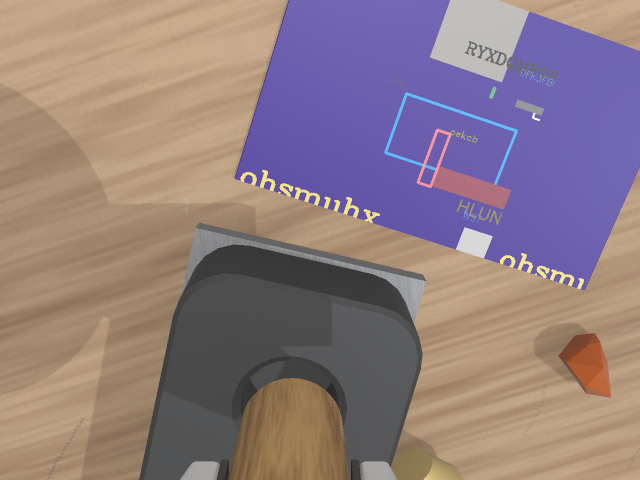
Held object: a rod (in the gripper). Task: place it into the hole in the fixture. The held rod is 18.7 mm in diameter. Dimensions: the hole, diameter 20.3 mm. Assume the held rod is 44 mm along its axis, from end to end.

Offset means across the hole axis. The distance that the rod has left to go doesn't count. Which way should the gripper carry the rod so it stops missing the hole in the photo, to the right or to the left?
It should carry it to the left.
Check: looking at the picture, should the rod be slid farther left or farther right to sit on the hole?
Farther left
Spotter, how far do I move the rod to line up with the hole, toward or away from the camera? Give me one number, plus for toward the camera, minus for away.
-4 mm
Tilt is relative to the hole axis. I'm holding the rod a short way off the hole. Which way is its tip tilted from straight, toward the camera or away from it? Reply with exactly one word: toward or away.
away
